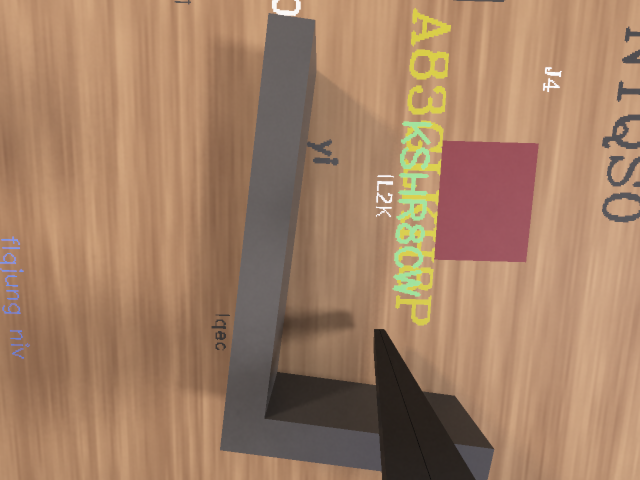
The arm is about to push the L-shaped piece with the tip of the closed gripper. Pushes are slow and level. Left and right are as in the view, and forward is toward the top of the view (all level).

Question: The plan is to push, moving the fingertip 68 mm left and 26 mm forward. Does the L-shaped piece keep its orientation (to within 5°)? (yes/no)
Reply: yes

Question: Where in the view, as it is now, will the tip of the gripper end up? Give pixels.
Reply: (223, 277)

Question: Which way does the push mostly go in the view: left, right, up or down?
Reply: left

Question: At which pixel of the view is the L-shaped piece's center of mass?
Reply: (308, 312)
